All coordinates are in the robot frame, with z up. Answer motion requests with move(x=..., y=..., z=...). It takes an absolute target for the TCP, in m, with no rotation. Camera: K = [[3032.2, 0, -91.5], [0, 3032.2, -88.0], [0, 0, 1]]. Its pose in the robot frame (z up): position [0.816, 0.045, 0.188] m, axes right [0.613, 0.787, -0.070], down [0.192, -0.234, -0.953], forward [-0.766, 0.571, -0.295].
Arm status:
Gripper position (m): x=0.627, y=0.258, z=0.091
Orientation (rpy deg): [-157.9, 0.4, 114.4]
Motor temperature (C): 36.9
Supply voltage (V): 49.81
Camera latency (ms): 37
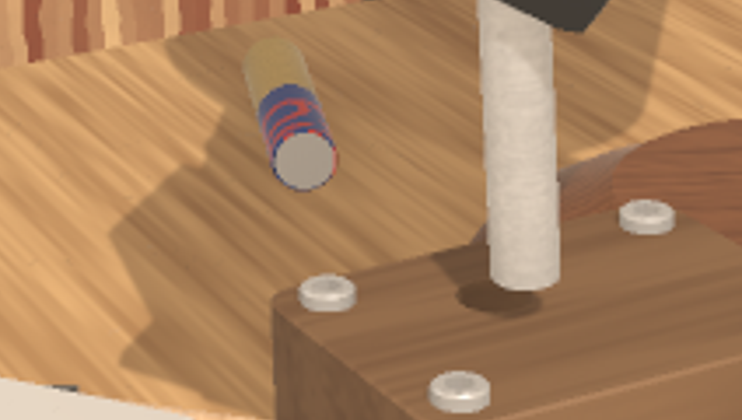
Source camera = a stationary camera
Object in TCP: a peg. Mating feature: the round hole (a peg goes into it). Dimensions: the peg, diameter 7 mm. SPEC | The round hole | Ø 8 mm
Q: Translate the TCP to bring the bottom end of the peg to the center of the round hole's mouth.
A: move(x=0.620, y=0.261, z=0.085)

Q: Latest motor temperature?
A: 36.9 C

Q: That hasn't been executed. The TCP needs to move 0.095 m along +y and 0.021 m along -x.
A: move(x=0.606, y=0.353, z=0.091)
